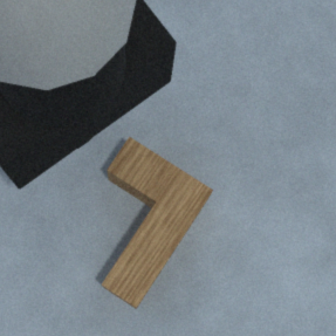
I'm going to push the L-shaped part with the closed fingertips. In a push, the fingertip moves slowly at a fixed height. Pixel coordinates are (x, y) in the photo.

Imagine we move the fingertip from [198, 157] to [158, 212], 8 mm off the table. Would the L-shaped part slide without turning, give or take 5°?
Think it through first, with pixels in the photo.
In the photo, it goes mostly down.
The center of mass is at [152, 220].
The push's line passes through the center of mass.
Pushing down, through the center of mass, slides it with almost no turn.
Answer: Yes.
